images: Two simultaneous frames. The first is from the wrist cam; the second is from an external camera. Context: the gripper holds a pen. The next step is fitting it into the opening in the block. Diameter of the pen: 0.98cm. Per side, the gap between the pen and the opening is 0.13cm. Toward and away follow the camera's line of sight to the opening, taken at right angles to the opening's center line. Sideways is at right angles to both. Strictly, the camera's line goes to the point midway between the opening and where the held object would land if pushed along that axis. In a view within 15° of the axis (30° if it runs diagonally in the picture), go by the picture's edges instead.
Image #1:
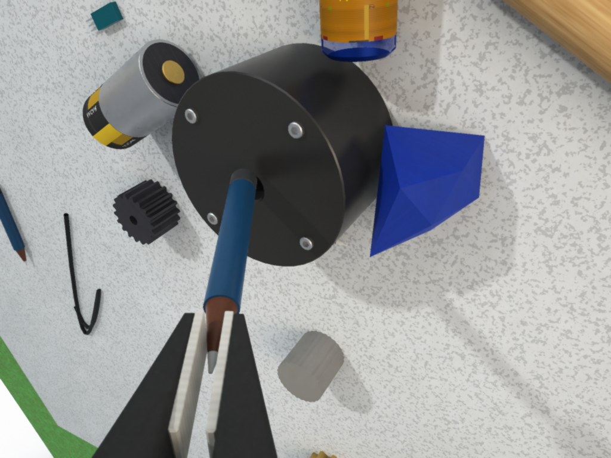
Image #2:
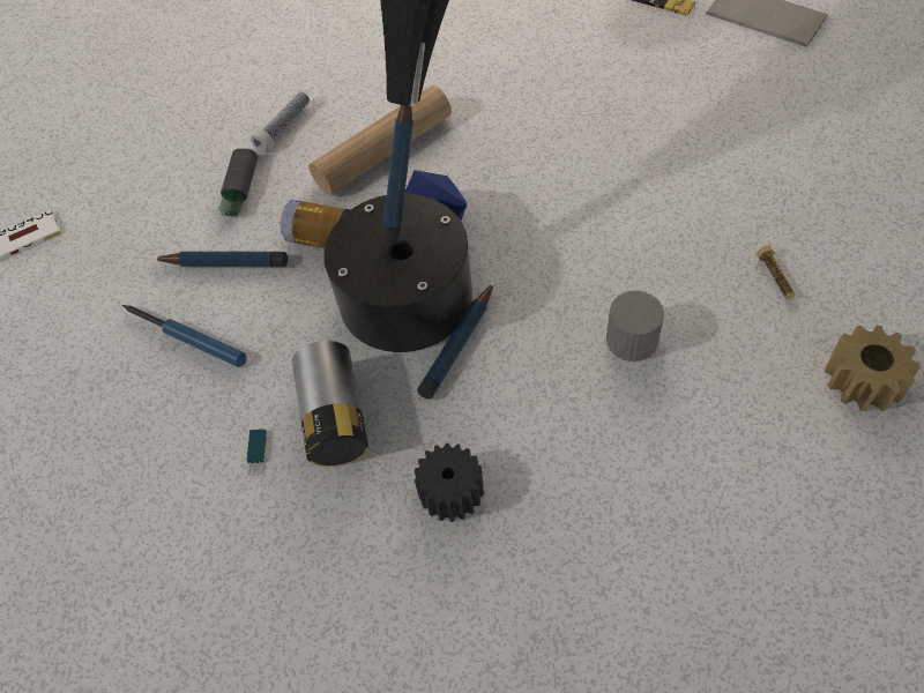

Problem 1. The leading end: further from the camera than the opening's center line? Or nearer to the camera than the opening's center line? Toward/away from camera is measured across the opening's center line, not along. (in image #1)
Nearer

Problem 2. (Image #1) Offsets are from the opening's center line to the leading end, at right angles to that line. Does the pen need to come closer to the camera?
No.

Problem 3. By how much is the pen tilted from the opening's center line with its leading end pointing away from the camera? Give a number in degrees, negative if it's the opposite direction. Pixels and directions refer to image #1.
24

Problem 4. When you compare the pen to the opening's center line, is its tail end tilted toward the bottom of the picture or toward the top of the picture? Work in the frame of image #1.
Down

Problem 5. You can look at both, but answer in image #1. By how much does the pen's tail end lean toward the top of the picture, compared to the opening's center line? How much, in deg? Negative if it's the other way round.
-22

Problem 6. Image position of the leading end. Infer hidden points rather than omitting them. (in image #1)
(244,178)

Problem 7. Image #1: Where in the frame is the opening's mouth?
(249,187)

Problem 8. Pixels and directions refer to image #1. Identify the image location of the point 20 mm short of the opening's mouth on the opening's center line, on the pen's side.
(216,210)

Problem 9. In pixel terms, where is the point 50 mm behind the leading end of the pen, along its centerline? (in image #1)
(229,264)

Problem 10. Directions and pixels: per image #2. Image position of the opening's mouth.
(401,250)

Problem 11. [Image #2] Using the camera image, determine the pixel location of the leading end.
(390,239)

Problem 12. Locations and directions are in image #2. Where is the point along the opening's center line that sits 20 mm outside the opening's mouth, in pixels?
(396,227)

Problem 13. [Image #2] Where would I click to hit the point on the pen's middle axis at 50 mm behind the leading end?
(400,152)

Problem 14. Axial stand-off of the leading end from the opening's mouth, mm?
5.0 mm

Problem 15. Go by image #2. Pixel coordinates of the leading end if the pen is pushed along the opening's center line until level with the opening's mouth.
(391,244)

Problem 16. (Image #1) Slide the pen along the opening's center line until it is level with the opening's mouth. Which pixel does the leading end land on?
(252,173)
